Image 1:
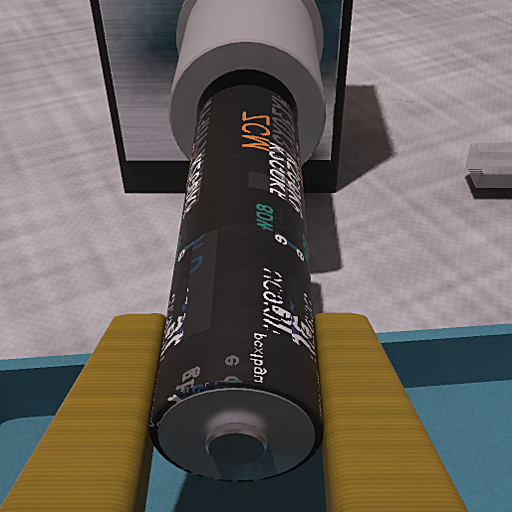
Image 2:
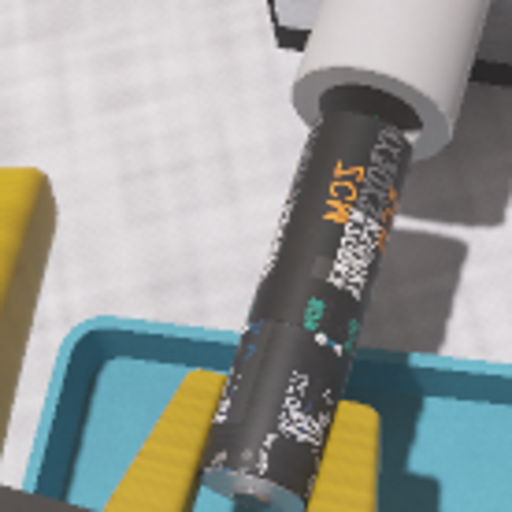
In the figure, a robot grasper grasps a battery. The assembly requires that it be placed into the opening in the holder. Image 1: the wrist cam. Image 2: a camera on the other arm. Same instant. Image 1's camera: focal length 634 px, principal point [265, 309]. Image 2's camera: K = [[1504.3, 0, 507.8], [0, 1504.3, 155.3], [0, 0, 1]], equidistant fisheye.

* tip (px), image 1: [247, 133]
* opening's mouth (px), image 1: [247, 119]
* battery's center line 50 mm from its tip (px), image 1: [240, 335]
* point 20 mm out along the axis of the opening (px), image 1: [245, 177]
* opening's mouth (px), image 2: [370, 116]
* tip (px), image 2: [362, 140]
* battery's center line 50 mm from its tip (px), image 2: [279, 405]
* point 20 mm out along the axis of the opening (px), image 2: [338, 214]
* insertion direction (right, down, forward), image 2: [0.21, -0.83, 0.52]
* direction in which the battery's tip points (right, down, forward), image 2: [0.21, -0.83, 0.51]
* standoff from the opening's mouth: 5.0 mm
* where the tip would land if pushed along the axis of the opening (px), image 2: [370, 116]
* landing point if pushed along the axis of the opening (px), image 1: [247, 119]

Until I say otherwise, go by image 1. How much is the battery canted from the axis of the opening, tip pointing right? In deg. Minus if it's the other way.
0.0

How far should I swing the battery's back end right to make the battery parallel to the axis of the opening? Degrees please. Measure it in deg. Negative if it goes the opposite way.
0.0

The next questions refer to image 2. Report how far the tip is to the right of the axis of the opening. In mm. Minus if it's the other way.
0.1
